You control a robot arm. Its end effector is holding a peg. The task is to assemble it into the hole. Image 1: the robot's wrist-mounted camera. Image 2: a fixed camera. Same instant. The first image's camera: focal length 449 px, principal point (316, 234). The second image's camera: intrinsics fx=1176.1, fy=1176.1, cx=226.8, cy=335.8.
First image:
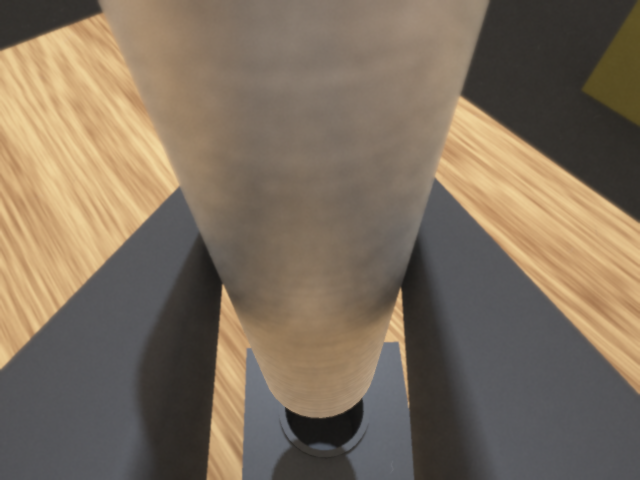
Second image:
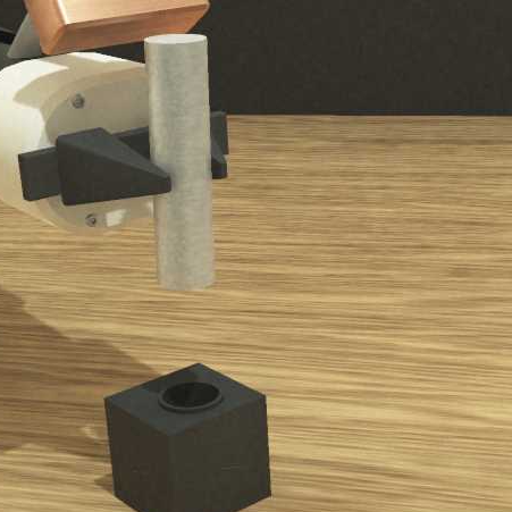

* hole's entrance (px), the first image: (324, 406)
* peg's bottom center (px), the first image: (318, 357)
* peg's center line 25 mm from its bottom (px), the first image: (315, 302)
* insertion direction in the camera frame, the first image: [-0.01, 0.53, 0.85]
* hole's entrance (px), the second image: (190, 394)
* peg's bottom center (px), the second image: (186, 280)
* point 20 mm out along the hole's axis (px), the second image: (186, 345)
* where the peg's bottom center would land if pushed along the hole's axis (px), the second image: (195, 392)
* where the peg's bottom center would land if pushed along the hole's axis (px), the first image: (316, 408)

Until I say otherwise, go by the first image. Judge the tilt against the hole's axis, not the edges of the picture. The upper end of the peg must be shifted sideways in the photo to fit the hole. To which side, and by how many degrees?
Right, 2°

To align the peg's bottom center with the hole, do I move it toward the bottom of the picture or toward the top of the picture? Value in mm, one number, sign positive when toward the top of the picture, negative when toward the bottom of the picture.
0.4

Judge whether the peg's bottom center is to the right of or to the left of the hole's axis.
left

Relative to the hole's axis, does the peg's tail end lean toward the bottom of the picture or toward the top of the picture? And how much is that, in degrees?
1 degree up
